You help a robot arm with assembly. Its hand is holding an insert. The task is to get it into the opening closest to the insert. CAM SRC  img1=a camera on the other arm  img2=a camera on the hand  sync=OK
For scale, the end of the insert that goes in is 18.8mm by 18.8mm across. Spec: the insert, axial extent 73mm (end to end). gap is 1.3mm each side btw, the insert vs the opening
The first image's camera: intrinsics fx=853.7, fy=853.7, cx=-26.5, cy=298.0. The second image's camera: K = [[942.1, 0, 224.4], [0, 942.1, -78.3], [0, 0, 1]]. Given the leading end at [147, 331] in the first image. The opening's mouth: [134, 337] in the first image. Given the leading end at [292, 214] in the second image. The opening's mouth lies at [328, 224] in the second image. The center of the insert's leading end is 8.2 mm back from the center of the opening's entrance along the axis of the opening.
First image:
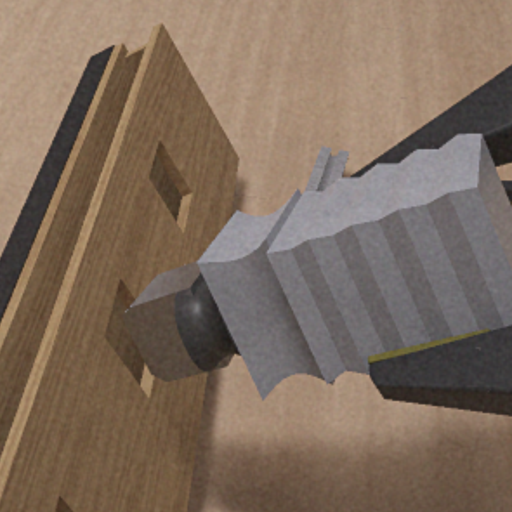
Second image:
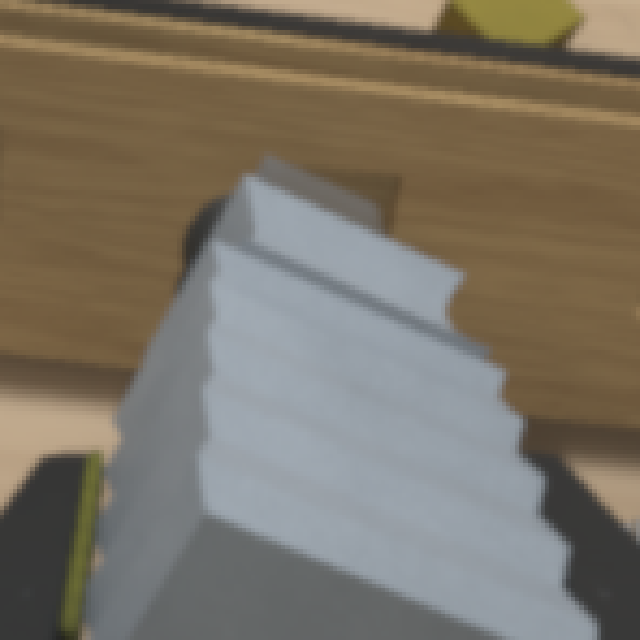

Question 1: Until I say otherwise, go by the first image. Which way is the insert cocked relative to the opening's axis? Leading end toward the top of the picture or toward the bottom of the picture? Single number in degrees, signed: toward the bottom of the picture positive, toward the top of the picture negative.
1
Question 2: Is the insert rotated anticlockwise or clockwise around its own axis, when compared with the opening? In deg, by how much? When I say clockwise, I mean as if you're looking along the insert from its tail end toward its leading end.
Clockwise, 19°
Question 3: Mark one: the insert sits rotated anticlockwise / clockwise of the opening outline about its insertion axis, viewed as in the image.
clockwise
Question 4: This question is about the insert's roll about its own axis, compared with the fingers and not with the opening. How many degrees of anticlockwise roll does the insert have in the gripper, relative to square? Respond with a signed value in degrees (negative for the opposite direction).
-26
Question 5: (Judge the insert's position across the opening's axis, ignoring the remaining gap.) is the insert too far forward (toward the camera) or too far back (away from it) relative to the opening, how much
too far forward, 9.7 mm
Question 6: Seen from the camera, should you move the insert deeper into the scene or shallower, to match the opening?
Deeper
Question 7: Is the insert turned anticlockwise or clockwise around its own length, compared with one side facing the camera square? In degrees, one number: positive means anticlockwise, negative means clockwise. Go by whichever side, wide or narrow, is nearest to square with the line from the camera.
18
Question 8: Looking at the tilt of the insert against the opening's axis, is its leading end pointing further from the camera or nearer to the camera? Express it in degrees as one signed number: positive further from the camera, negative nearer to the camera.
2
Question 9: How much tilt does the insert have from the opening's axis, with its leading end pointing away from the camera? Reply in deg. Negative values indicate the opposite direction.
2
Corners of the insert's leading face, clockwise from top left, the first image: [143, 290], [170, 345], [150, 374], [121, 316]
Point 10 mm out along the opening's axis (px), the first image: [171, 326]
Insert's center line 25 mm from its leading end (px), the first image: [250, 300]
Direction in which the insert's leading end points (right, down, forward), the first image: [-0.74, 0.29, 0.60]
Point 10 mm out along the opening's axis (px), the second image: [334, 261]
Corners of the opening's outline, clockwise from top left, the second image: [274, 160], [402, 176], [379, 285], [256, 270]
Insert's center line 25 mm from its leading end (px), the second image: [300, 319]
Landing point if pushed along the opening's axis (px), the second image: [290, 186]
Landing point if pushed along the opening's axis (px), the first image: [116, 340]
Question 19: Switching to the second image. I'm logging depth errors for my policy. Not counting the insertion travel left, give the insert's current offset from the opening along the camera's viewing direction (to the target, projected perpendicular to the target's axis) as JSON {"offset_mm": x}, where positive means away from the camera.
{"offset_mm": -8.0}
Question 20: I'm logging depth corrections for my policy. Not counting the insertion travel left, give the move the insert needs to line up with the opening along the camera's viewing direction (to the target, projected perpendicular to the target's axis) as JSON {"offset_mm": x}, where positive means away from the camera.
{"offset_mm": 8.0}
